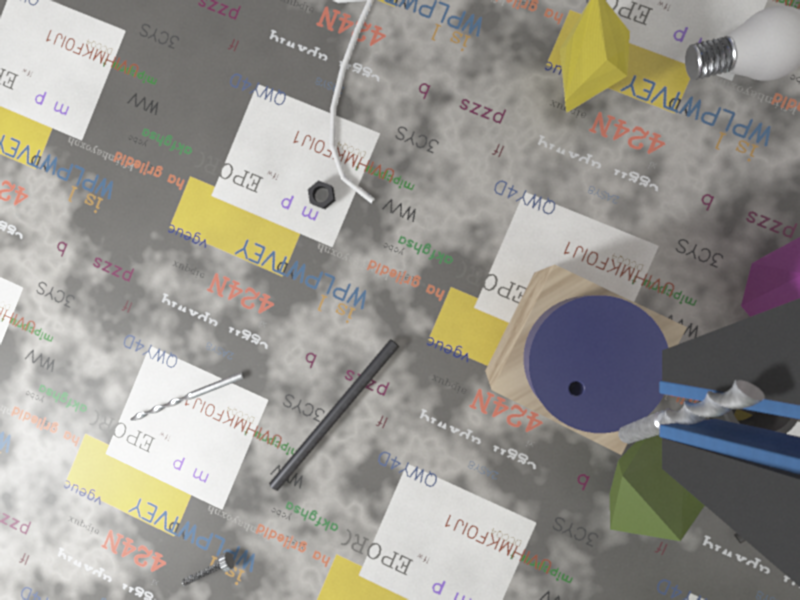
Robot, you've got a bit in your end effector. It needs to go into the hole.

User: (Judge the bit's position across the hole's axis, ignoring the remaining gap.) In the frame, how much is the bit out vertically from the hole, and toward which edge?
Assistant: 0.8 mm, toward the bottom edge
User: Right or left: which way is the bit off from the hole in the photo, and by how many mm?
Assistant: Left, 1.4 mm
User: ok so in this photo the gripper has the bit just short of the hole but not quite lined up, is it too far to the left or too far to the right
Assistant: too far to the left
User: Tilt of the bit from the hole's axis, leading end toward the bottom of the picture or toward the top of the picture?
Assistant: Down
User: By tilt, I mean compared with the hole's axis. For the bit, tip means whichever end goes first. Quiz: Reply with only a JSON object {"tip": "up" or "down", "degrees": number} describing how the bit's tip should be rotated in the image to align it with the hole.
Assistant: {"tip": "up", "degrees": 18}
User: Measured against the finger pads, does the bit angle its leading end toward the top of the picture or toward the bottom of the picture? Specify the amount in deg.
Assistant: 18° down
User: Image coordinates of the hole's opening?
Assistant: (576, 388)
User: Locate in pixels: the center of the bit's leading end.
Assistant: (626, 434)
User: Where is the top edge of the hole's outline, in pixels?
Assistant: (576, 381)
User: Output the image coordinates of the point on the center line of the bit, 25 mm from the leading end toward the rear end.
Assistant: (657, 423)
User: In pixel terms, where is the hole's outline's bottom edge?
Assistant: (576, 396)
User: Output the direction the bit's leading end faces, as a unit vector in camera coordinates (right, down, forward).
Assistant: [0.10, 0.30, 0.95]
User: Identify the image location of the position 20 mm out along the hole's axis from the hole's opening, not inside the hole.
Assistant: (587, 397)
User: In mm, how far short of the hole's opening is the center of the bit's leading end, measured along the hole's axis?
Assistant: Can't tell exactly when looking along the axis: about 68 to 92 mm. A side view would settle it.
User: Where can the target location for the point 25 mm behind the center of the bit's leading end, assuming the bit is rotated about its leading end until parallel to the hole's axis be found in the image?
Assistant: (659, 461)
